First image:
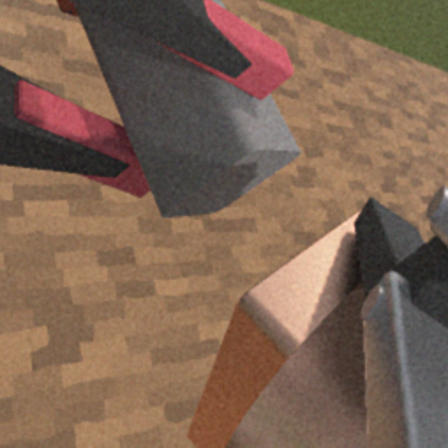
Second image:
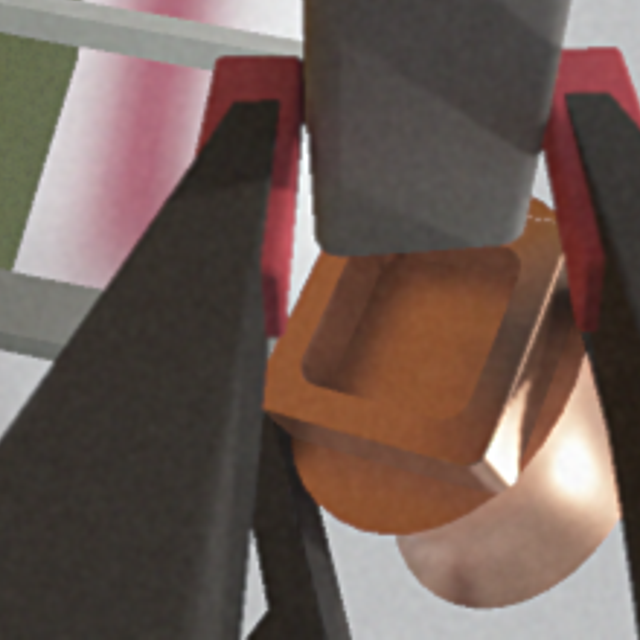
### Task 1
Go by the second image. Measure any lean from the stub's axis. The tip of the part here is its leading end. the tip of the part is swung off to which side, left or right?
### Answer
left
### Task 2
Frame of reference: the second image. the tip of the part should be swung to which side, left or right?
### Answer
right
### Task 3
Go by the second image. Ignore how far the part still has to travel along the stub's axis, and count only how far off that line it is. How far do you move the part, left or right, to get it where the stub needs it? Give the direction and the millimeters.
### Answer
1.6 mm left
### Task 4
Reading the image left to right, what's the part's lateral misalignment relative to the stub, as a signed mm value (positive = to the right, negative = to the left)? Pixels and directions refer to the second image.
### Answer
+1.6 mm
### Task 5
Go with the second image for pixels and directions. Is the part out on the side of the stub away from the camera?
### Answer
No
